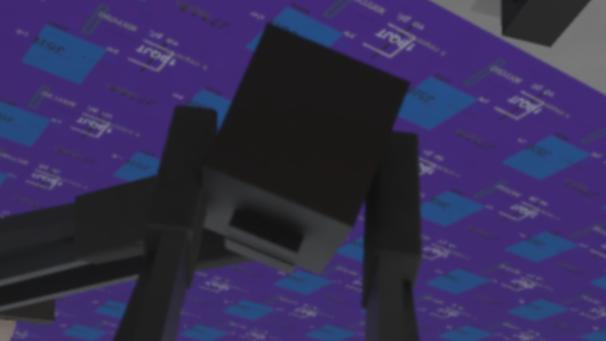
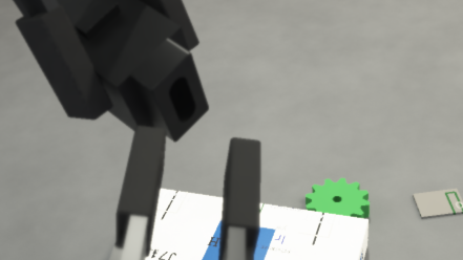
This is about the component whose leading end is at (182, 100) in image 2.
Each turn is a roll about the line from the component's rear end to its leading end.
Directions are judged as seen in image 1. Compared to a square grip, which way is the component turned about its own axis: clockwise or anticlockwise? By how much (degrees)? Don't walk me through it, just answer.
15° clockwise
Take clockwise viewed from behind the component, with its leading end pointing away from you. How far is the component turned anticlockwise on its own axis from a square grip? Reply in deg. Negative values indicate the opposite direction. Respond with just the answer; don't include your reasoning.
-15
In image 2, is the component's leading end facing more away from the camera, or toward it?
toward
